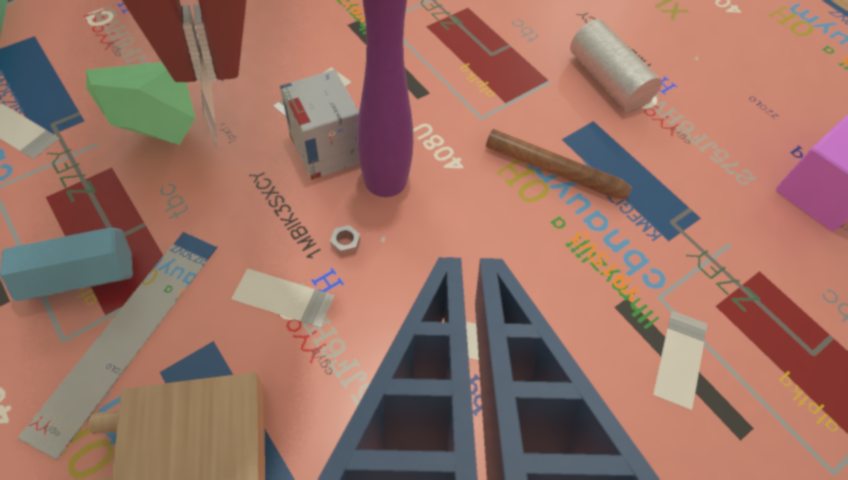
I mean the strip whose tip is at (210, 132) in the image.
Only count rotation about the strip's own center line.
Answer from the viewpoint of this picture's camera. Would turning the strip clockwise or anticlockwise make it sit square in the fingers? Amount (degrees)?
clockwise, 4°
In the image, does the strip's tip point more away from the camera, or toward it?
toward
